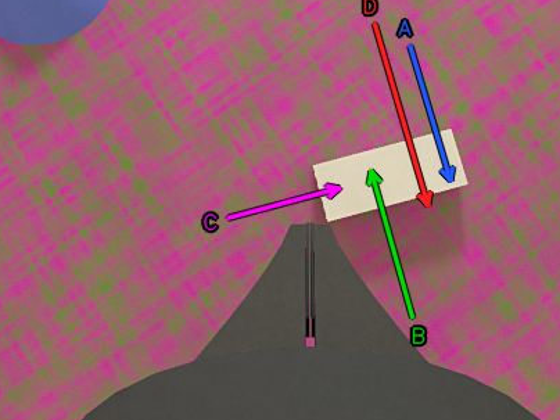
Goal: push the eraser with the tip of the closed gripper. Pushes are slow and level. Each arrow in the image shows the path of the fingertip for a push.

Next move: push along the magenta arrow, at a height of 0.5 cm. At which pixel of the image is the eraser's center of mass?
(387, 175)

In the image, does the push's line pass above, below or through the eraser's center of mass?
Through it

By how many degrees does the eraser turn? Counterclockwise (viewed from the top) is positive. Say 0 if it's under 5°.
0
